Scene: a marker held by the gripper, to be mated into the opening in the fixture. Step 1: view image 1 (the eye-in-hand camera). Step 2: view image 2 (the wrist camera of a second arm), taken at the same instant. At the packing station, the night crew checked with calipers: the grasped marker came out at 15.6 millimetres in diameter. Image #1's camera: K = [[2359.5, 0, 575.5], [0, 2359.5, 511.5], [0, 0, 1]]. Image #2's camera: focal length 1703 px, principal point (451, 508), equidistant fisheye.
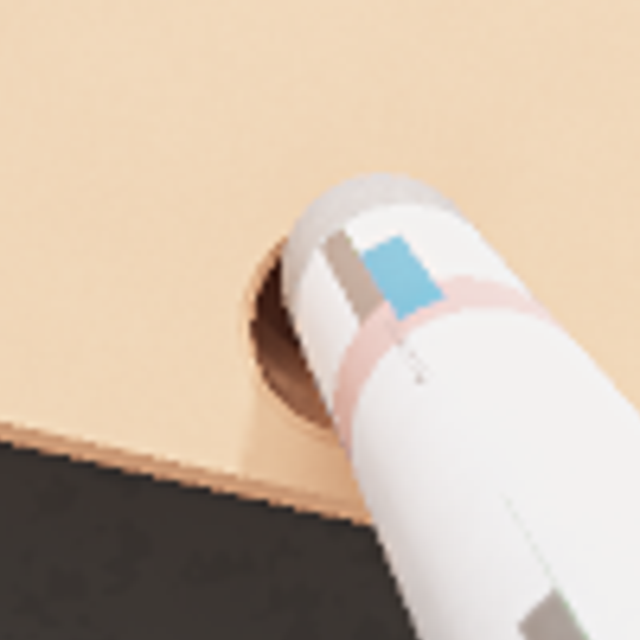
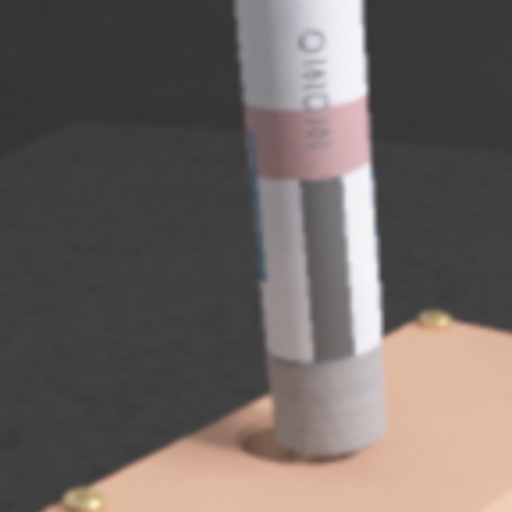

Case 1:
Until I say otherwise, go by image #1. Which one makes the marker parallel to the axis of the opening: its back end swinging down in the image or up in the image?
Up

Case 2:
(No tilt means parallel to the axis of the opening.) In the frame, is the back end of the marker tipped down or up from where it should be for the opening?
down

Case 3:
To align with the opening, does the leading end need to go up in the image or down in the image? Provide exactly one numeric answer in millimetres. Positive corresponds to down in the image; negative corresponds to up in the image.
5.0

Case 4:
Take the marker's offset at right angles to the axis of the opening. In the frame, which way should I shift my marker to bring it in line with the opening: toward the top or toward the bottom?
bottom

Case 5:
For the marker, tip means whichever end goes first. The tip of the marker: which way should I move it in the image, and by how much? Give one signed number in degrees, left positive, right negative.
-3.7°

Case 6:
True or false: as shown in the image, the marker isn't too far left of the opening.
True
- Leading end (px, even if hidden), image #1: (380, 271)
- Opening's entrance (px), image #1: (357, 332)
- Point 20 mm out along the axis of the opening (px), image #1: (371, 375)
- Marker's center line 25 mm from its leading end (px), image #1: (426, 346)
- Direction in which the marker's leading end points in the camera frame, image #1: [-0.20, -0.30, 0.93]
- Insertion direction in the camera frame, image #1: [-0.14, -0.23, 0.96]
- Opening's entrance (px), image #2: (301, 439)
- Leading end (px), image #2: (331, 436)
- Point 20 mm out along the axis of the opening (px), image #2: (302, 304)
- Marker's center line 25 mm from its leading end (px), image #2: (317, 266)
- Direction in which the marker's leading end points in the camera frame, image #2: [0.04, 0.89, 0.46]
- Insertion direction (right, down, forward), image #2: [-0.04, 0.91, 0.42]
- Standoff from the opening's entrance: 1.8 mm
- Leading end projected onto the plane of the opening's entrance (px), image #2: (331, 448)
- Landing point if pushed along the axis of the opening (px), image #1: (378, 268)
